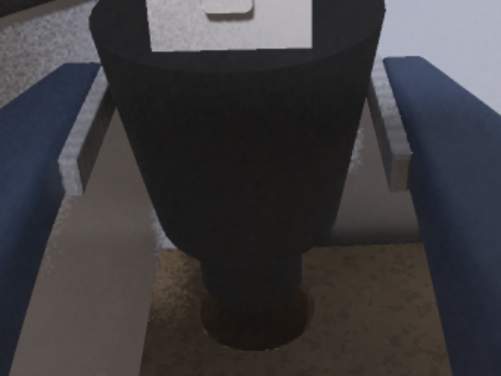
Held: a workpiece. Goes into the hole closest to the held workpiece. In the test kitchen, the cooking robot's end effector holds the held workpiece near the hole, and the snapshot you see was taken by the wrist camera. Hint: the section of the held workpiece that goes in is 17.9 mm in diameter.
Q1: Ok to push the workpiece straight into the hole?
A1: Yes. It's lined up and straight, so push it straight in.
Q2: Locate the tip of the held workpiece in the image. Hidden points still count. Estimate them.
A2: (253, 281)
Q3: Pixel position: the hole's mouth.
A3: (254, 306)
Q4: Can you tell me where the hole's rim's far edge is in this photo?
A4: (252, 269)
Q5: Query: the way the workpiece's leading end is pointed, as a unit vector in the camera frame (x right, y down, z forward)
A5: [0.01, 0.89, 0.47]
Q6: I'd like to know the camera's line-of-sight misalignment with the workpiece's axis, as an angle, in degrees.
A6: 45°
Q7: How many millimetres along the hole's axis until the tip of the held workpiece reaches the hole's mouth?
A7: 6.7 mm
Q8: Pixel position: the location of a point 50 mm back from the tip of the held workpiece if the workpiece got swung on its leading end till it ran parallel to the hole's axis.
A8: (240, 24)
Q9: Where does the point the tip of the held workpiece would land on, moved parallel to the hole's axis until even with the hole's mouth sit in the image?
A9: (254, 307)
